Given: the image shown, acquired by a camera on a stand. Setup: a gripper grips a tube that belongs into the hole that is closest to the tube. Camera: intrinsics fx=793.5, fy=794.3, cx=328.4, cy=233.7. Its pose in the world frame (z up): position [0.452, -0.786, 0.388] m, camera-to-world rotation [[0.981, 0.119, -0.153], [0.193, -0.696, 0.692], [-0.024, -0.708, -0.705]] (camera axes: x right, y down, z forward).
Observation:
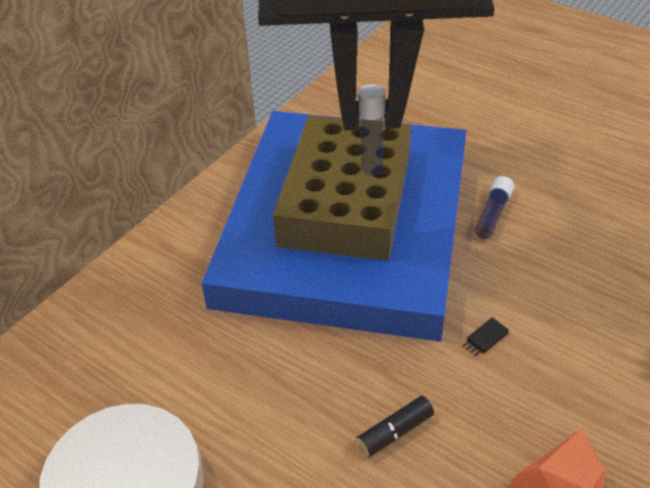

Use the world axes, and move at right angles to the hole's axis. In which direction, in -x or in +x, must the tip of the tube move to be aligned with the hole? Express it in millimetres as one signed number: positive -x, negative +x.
0.2
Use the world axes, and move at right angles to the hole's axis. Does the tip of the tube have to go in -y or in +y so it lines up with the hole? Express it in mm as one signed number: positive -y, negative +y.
1.9
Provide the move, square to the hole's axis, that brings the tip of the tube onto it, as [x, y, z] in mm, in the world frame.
[-0.2, -1.9, 0.0]
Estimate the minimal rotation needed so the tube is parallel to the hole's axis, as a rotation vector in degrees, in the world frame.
[3, 2, 0]
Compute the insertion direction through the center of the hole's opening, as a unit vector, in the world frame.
[0.00, 0.00, -1.00]
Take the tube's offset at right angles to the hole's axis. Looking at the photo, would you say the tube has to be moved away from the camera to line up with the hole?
No
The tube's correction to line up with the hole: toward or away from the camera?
Toward
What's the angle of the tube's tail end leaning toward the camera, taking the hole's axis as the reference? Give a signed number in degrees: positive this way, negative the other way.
-2.8
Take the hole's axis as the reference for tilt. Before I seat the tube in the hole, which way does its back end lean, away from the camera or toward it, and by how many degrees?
Away from the camera, by 2.8 degrees.
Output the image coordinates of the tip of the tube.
(372, 169)
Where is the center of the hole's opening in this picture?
(371, 212)
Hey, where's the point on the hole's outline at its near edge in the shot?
(370, 219)
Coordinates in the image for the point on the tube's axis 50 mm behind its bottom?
(371, 104)
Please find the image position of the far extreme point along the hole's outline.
(371, 204)
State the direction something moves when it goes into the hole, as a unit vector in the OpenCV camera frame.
[0.02, 0.71, 0.71]
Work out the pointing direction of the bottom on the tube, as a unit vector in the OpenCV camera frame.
[0.05, 0.74, 0.67]
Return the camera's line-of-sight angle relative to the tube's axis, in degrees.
52.6°
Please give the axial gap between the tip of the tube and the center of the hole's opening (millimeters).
36.1 mm
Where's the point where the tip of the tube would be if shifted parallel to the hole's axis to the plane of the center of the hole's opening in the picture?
(371, 210)
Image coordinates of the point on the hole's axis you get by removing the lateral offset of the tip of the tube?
(371, 171)
